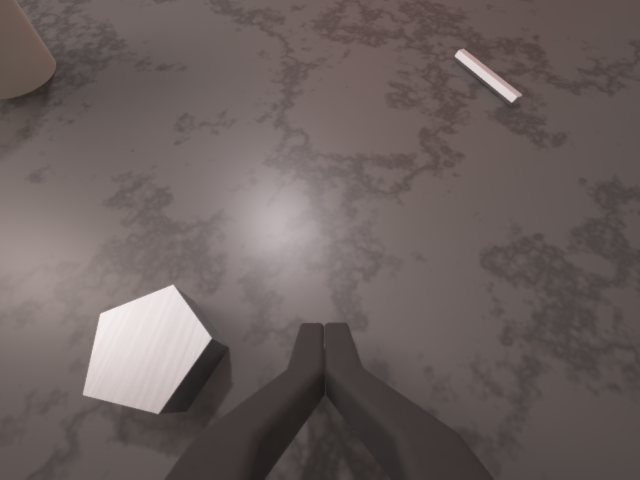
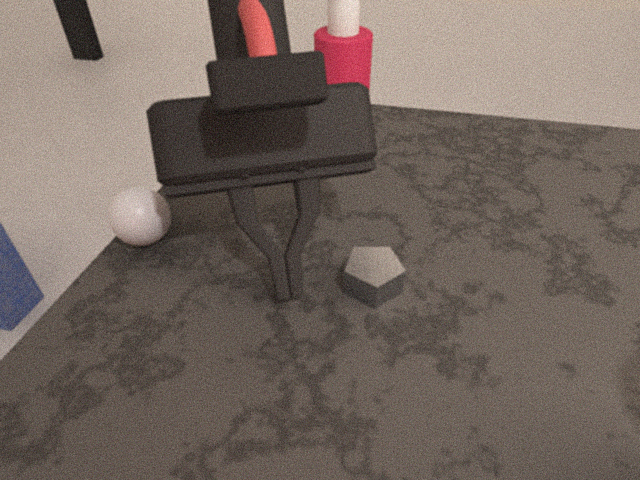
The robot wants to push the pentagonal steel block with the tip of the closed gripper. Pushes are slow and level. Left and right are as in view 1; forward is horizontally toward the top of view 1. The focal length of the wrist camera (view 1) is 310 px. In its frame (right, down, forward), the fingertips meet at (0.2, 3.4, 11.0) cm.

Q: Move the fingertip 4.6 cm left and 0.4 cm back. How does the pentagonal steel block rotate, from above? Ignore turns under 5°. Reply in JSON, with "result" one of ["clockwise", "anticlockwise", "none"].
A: {"result": "none"}

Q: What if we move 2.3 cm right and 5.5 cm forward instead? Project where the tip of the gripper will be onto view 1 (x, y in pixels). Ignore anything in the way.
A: (375, 205)
